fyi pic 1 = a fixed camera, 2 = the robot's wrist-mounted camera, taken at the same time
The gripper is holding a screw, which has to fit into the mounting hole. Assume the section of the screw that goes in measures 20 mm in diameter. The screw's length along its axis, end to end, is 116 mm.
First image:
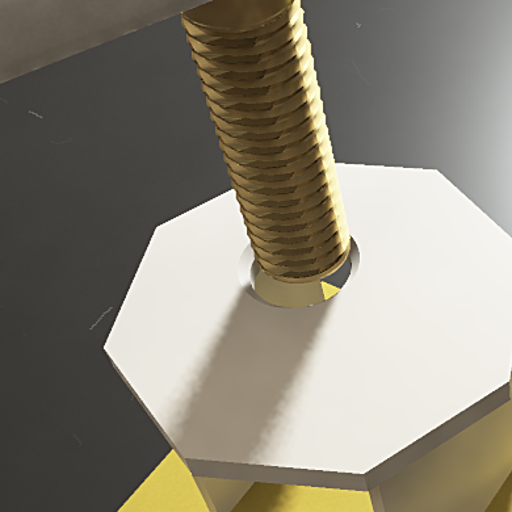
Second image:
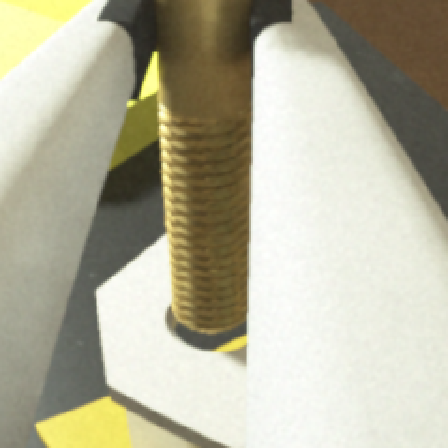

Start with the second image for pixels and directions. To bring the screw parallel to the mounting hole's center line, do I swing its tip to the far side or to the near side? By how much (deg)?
0.0 deg

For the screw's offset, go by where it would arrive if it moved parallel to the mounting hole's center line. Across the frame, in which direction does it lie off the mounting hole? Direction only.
left

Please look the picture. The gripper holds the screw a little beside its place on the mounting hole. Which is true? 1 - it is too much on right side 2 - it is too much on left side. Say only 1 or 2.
2

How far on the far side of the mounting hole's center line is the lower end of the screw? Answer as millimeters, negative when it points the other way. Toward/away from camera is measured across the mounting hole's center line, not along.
1.7

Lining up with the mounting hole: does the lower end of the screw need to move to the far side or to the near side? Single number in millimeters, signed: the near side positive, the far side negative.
1.7

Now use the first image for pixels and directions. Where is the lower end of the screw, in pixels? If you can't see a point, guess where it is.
[303, 250]

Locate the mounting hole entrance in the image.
[299, 262]

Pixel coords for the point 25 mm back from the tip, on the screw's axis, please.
[279, 157]

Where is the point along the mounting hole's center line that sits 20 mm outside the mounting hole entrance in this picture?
[279, 190]

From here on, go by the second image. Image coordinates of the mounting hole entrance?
[216, 316]

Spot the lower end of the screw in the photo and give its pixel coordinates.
[212, 306]

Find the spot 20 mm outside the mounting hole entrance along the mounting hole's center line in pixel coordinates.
[214, 257]

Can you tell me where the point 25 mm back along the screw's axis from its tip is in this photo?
[209, 230]

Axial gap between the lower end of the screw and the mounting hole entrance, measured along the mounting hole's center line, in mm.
1.9 mm

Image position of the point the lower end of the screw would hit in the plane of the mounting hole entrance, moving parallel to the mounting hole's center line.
[212, 312]

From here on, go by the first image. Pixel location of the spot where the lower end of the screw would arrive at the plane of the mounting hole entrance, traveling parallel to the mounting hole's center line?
[305, 257]
